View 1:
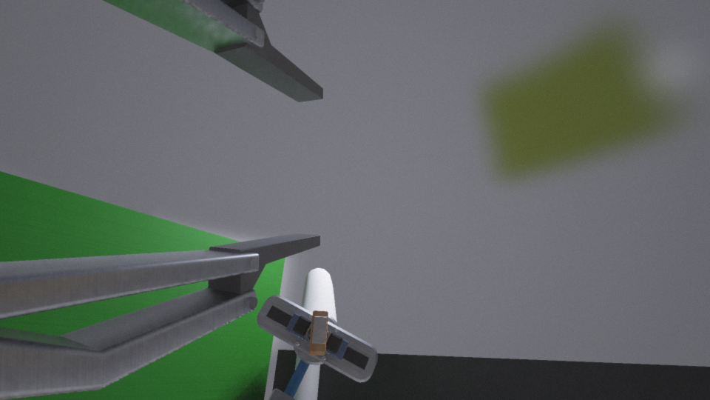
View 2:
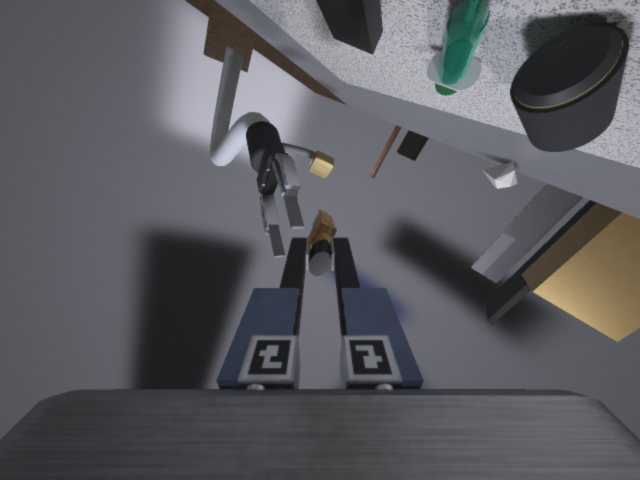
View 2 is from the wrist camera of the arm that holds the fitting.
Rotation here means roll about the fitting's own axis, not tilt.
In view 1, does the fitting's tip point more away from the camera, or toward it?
Toward
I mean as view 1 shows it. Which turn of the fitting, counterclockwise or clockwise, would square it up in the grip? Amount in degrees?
Clockwise, 23.7°
